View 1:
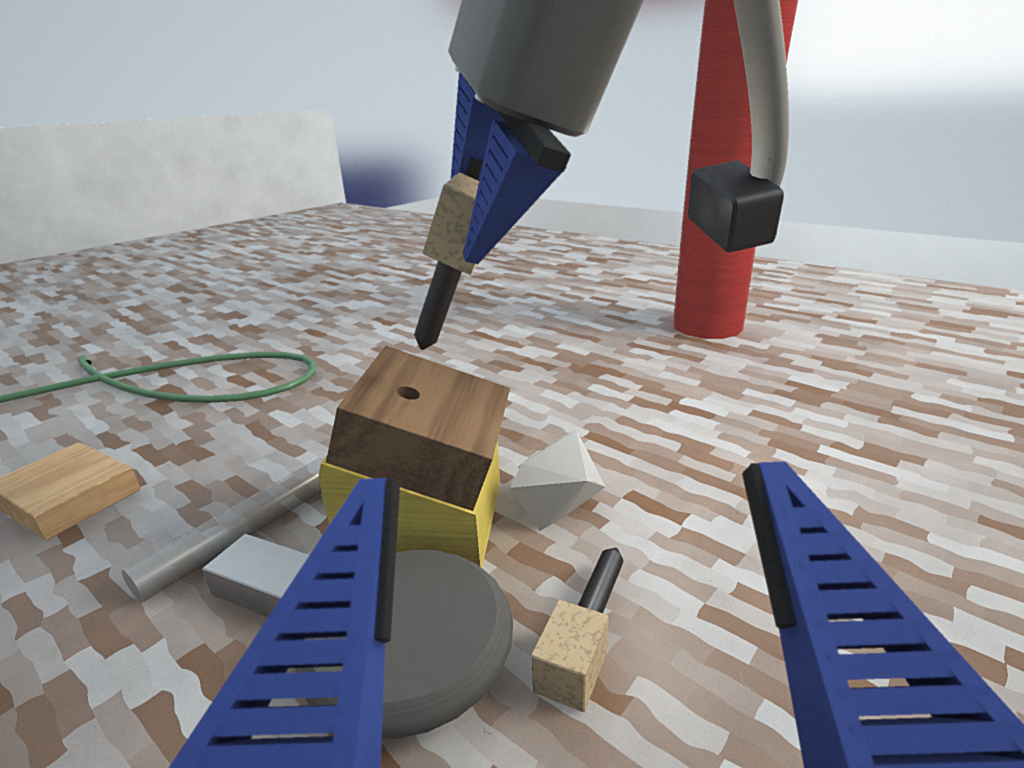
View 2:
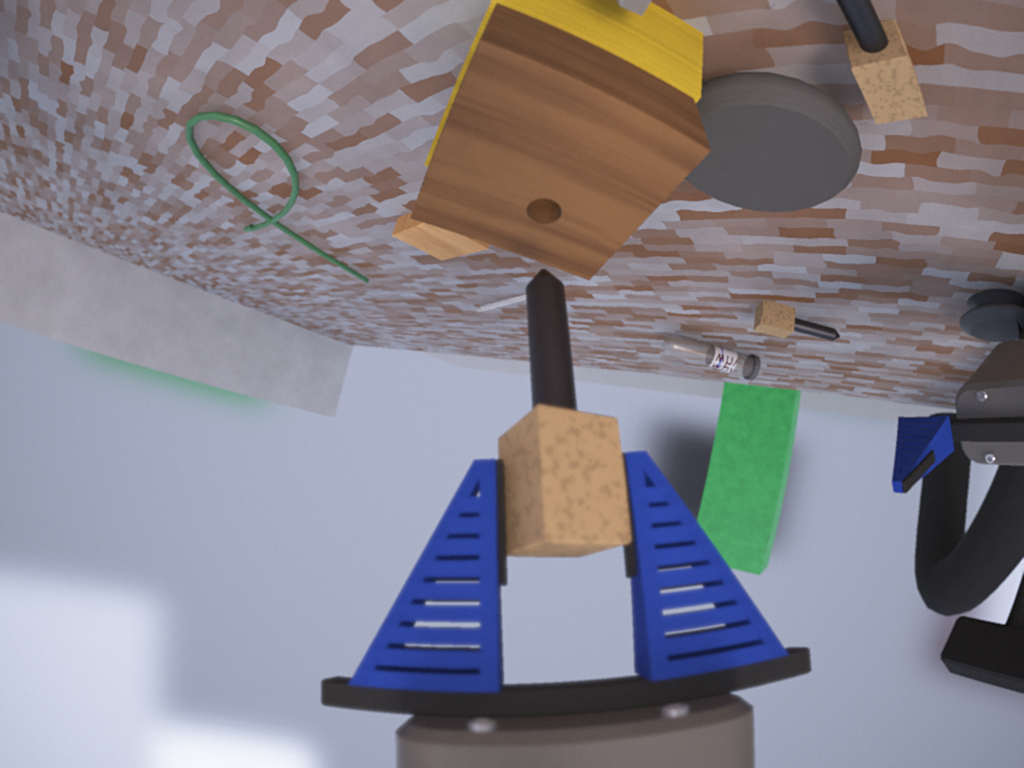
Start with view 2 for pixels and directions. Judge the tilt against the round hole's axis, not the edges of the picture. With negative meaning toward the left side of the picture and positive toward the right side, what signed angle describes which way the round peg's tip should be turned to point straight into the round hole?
+8°

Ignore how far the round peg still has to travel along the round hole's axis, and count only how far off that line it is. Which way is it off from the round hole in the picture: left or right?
Right

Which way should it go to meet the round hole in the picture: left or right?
Left

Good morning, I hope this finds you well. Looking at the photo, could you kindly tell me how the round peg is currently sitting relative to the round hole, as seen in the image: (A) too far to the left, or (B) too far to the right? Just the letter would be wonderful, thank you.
B
